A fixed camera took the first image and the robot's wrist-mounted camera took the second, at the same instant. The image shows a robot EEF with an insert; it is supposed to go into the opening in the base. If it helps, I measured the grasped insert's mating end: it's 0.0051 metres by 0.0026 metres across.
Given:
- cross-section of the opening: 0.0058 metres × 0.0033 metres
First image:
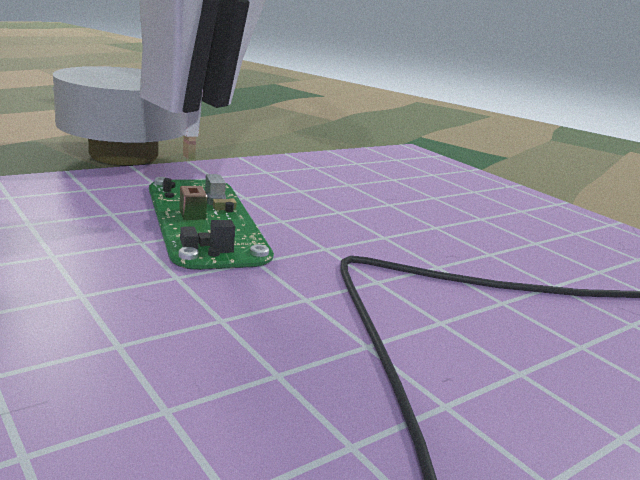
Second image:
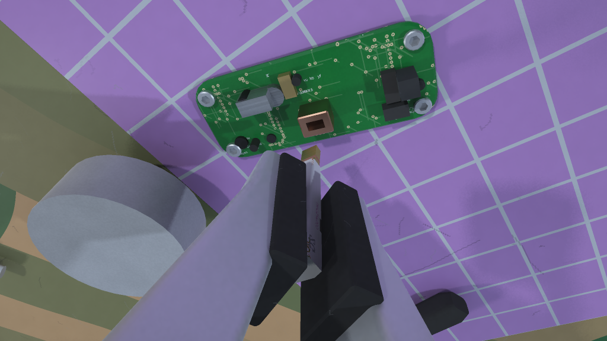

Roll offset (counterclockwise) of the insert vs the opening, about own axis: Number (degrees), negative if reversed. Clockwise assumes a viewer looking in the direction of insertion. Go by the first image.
13

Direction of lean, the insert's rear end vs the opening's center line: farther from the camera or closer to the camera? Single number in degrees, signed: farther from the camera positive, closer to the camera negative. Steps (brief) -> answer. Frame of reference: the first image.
Leading end at (189, 157)
10 mm back along its center line: (190, 129)
If it were straight, that would be at (189, 129)
The difference has a component of 0.0 px farther from the camera
At about 0.69 px/mm, that's 0.0 / 0.69 = 0.0 mm
Its rear end leans asin(0.0 / 10) = 0° that way
So: 0

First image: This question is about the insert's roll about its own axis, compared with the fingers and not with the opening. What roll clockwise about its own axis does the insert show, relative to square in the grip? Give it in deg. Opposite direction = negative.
28

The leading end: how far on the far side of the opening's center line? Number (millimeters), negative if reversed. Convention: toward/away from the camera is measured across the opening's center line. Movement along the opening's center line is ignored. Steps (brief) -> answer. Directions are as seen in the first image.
The first image: leading end at (189, 157), opening at (193, 190)
The second image: leading end at (311, 150), opening at (315, 125)
Let g be the gap along the axis, d the offset away from the first image's camera, and s the offset to the right in the first image
s ≈ -2.0 mm
In the first image it looks 11.5 mm out along the axis: 0.95 g + 0.32 d = 11.5
In the second image it looks -0.5 mm across the axis (right is positive): -0.98 d - 0.22 s = -0.5
Solving: g = 11.8 mm, d = 1.0 mm
So: 1.0
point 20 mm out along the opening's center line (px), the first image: (195, 135)
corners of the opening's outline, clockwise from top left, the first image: (187, 187), (196, 187), (199, 193), (190, 193)
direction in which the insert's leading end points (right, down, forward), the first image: [-0.11, 0.92, 0.38]
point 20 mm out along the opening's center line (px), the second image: (311, 161)
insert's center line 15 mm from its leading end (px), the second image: (307, 181)
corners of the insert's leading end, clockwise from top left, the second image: (302, 150), (316, 144), (320, 150), (306, 156)
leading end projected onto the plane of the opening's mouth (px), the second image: (313, 130)
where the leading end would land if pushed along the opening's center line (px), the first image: (188, 189)
